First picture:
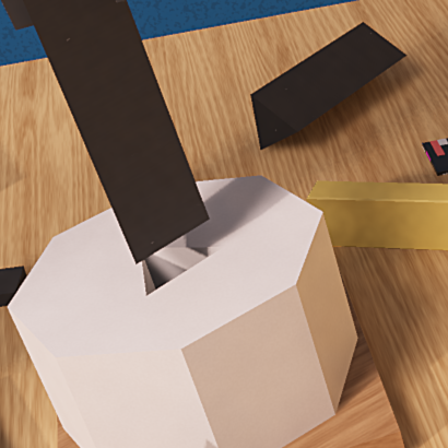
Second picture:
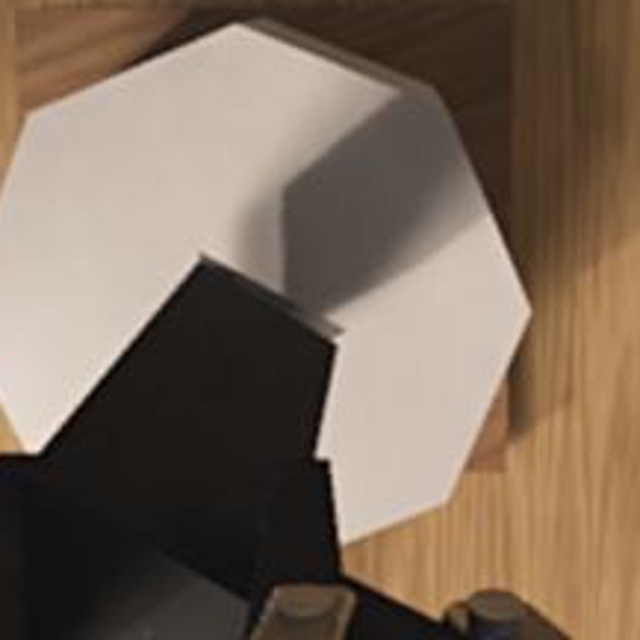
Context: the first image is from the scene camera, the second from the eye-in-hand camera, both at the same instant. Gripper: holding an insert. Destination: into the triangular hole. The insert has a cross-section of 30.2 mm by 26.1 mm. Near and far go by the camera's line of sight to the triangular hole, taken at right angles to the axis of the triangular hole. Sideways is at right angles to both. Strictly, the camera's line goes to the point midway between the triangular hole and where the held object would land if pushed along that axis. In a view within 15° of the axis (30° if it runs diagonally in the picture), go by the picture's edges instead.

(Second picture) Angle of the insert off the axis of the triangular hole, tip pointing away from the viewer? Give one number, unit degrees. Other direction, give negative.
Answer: 0.1

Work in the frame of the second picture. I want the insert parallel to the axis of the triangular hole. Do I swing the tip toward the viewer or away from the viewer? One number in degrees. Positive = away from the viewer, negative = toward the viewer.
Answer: -0.1

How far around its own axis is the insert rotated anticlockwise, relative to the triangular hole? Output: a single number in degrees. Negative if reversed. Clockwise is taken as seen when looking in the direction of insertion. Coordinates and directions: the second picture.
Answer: -2.1

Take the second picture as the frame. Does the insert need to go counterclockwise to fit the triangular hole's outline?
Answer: Yes

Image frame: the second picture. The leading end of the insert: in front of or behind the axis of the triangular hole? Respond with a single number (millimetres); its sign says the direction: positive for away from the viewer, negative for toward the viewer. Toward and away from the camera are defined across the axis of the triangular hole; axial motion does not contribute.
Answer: -1.4

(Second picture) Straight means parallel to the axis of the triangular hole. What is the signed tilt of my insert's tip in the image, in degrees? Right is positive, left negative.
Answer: 2.1°

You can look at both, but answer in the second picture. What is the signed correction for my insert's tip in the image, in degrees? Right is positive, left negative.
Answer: -2.1°
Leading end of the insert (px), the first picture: [160, 234]
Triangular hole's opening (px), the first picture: [169, 263]
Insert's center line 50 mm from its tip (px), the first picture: [105, 102]
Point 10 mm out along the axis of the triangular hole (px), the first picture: [160, 238]
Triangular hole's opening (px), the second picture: [251, 332]
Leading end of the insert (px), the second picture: [245, 341]
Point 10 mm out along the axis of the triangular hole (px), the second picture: [245, 348]
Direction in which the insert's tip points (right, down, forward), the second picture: [0.01, -0.18, 0.98]
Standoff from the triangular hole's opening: 10.7 mm
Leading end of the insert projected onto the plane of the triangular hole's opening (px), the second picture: [251, 324]
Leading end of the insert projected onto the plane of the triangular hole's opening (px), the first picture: [169, 261]

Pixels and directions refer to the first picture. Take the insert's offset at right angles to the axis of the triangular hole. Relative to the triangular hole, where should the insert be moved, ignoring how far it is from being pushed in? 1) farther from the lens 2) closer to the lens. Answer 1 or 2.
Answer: 2

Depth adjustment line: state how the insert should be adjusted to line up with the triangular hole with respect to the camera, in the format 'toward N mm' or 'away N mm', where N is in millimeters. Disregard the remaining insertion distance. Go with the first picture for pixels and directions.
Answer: toward 1.5 mm
